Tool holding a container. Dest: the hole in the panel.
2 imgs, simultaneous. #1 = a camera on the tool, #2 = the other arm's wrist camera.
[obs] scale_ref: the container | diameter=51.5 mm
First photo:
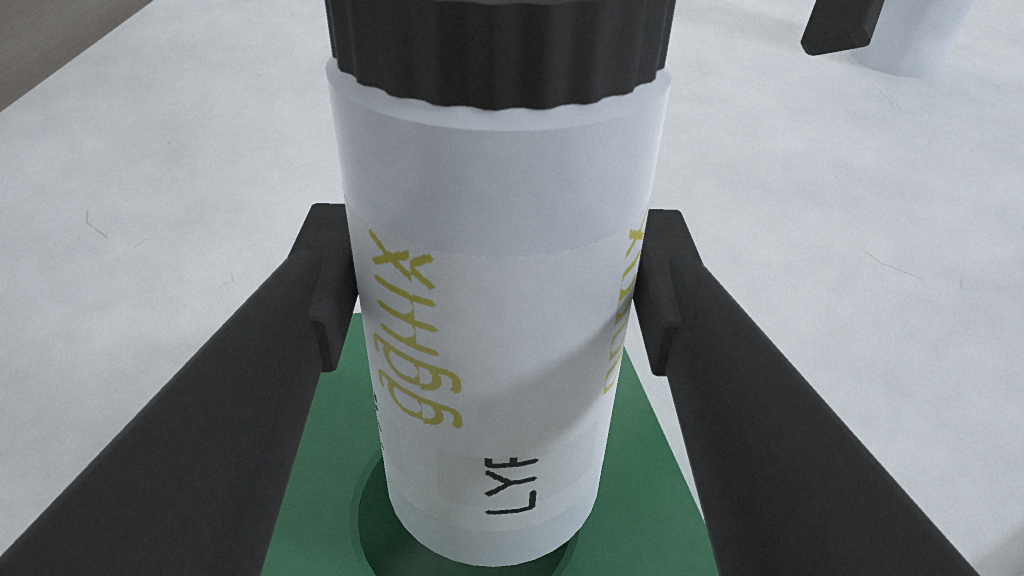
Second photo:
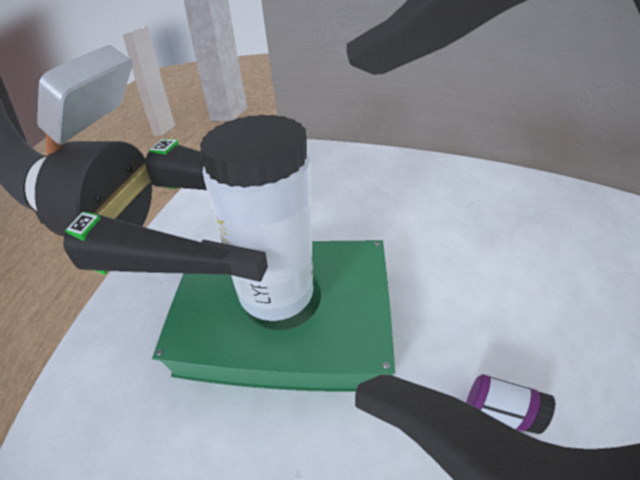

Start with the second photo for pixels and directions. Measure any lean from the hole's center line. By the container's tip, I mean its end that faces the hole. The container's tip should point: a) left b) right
b
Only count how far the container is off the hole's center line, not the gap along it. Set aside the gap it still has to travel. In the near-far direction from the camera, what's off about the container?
It's too near the camera.
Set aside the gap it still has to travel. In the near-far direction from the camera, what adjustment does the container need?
Move it farther from the camera.
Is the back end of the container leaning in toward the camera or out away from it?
toward
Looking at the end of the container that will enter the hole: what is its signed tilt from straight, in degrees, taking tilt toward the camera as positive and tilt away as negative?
-2°
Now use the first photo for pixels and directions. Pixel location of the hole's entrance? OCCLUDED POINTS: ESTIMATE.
(466, 503)
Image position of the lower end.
(493, 471)
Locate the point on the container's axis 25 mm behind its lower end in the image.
(494, 401)
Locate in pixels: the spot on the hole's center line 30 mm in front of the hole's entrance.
(465, 435)
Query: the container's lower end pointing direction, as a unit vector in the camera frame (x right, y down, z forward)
[-0.02, 0.80, 0.60]
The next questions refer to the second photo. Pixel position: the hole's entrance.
(282, 295)
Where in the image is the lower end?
(275, 289)
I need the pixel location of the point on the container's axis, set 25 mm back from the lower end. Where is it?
(271, 266)
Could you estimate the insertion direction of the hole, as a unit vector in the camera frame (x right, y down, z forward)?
[0.07, 0.71, 0.70]
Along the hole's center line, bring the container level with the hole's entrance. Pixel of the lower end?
(279, 303)
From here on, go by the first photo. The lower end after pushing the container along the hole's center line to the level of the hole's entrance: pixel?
(492, 504)
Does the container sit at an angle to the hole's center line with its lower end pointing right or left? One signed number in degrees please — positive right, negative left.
1
